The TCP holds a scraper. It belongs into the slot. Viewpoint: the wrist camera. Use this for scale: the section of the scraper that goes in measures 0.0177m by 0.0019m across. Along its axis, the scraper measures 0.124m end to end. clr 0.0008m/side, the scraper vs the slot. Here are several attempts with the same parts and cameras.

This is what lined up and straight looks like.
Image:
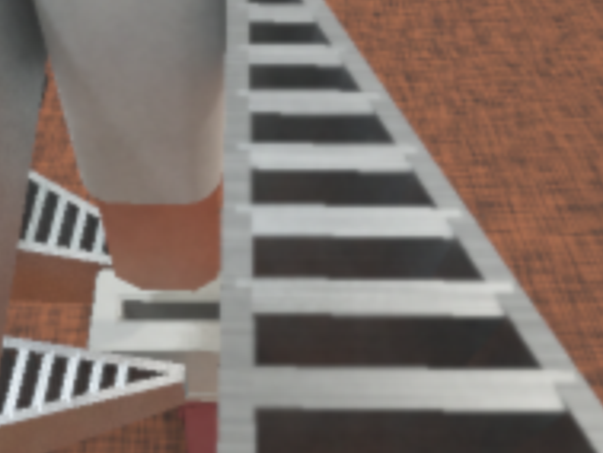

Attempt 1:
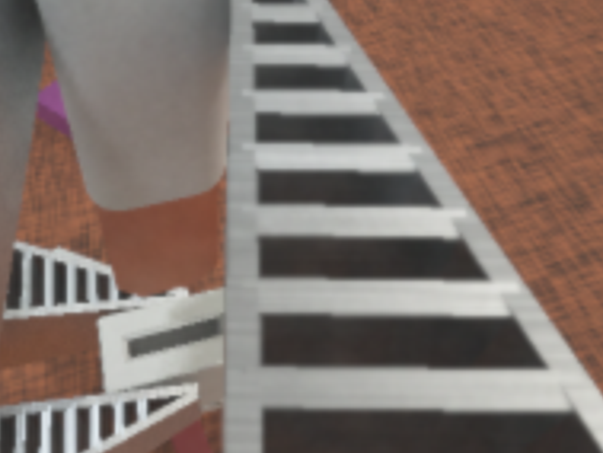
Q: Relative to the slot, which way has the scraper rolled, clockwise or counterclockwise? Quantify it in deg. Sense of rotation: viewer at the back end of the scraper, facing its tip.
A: 0.0°

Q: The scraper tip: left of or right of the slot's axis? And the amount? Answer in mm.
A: 0.0 mm

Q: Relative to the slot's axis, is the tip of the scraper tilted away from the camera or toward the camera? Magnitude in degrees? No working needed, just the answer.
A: toward, 0.2°

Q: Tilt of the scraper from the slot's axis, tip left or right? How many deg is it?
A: 0.0°

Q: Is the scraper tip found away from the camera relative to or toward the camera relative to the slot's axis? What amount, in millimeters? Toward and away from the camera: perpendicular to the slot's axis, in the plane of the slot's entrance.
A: away, 0.4 mm

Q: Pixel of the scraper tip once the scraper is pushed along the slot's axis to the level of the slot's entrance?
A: [174, 334]

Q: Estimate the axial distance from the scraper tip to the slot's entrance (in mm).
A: 26.5 mm

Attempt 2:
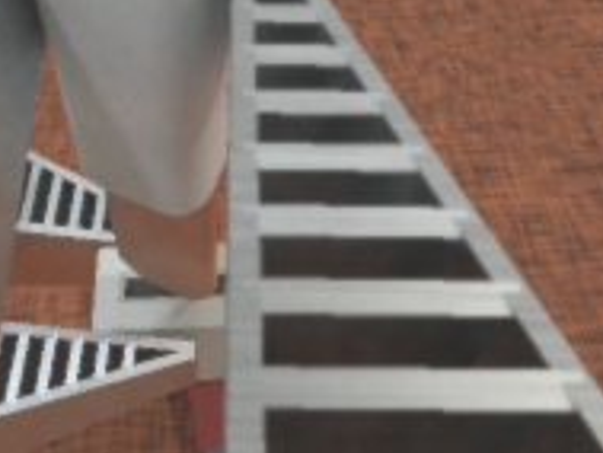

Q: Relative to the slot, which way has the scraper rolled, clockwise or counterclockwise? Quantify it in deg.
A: clockwise, 24.1°

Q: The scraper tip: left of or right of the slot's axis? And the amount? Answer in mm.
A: left, 1.7 mm

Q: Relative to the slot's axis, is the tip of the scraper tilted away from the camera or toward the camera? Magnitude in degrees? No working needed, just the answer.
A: toward, 1.0°

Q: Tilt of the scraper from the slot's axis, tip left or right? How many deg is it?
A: left, 0.7°

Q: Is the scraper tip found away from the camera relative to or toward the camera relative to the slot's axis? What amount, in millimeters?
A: toward, 0.3 mm

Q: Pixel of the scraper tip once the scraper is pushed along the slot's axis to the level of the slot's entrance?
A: [168, 288]

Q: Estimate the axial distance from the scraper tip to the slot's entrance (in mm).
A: 0.2 mm

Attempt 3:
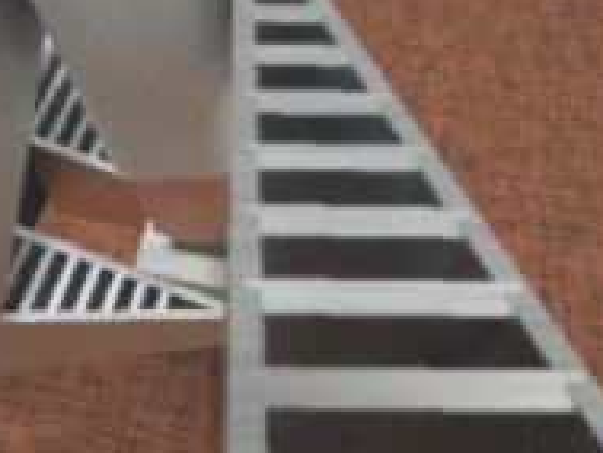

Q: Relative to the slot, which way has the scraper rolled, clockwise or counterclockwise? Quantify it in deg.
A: counterclockwise, 11.1°

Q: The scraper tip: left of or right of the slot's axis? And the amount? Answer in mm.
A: left, 2.3 mm

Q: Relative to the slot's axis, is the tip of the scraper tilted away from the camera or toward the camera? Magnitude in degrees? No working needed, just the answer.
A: away, 4.1°

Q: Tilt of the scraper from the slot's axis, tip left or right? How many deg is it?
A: right, 3.8°

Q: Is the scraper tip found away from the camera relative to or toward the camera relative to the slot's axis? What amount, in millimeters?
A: away, 0.5 mm

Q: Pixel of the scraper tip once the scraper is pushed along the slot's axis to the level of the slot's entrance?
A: [208, 244]

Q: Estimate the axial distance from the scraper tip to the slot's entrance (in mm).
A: 2.4 mm

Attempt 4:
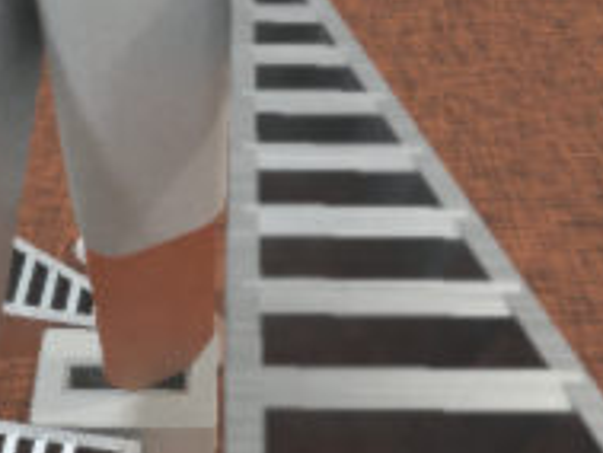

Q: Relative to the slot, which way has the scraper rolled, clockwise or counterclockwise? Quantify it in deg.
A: counterclockwise, 23.8°

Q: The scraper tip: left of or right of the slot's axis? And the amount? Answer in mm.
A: right, 5.8 mm

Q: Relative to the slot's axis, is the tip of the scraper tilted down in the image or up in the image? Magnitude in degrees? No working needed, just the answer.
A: down, 9.7°

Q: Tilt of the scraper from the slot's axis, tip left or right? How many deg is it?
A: left, 0.1°

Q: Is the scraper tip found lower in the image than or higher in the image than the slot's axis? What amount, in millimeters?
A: lower, 0.3 mm

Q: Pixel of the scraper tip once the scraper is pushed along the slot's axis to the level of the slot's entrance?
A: [161, 378]

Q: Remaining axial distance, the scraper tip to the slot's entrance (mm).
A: Unclear from nearly end-on: about 0 to 8 mm. A look from the side would settle it.

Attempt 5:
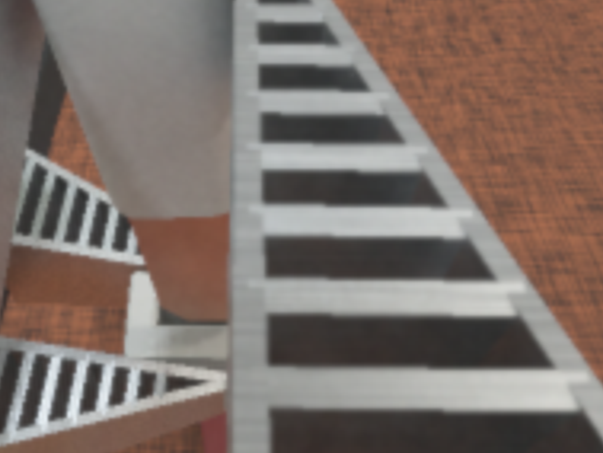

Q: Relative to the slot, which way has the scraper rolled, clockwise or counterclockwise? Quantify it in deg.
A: counterclockwise, 0.5°

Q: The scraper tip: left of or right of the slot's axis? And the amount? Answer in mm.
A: right, 1.2 mm

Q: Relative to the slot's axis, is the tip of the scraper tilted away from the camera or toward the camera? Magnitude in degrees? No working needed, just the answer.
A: toward, 3.5°

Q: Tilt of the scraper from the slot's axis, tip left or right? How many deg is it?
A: right, 5.8°

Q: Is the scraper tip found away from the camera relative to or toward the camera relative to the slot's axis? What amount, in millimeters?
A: toward, 1.7 mm

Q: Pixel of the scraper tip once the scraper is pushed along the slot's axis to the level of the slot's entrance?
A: [217, 323]

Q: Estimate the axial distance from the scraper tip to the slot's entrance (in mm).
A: 3.4 mm

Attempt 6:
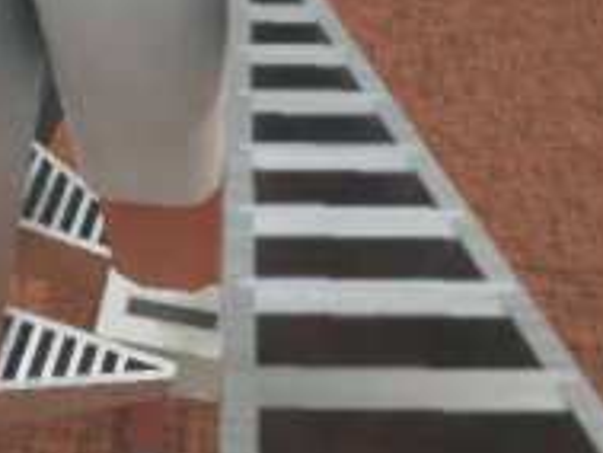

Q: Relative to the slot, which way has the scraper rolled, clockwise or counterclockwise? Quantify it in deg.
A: counterclockwise, 2.8°

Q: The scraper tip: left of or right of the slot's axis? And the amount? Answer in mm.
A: left, 1.8 mm

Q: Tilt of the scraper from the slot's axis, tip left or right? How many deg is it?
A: right, 6.8°

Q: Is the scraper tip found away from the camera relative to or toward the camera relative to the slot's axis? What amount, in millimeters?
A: toward, 5.1 mm

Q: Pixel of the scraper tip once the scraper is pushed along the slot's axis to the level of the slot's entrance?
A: [157, 335]

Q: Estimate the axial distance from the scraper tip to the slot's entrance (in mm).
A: 29.4 mm
